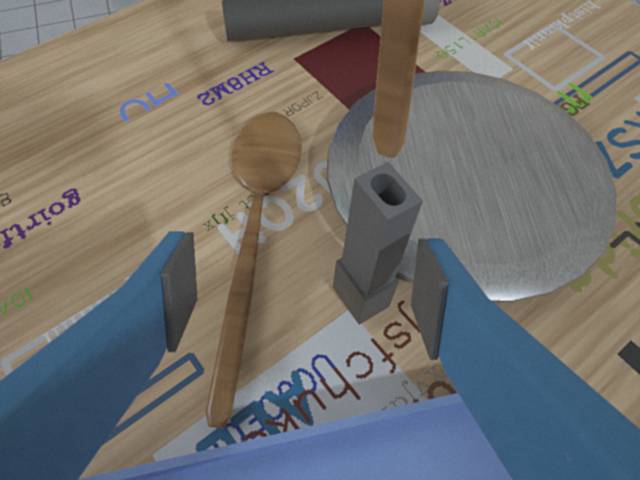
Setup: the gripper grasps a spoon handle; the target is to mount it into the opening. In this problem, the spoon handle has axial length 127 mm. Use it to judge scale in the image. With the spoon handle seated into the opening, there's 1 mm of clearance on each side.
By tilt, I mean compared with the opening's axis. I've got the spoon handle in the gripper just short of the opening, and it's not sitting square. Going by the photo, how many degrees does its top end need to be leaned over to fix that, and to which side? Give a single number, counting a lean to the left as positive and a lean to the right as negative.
-6°
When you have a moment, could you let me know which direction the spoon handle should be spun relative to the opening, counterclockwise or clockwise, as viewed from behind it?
Clockwise
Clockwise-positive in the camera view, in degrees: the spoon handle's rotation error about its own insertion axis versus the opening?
-21°
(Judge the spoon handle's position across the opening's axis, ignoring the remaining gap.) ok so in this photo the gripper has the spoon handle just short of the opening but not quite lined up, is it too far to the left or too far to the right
too far to the left
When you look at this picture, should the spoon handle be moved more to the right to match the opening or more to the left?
right
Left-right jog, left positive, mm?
-2.3 mm
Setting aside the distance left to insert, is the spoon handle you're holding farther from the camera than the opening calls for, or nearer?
Farther
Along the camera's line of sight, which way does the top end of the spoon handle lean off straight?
Away from the camera
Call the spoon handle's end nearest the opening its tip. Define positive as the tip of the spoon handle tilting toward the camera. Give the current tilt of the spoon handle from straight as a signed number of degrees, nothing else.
19
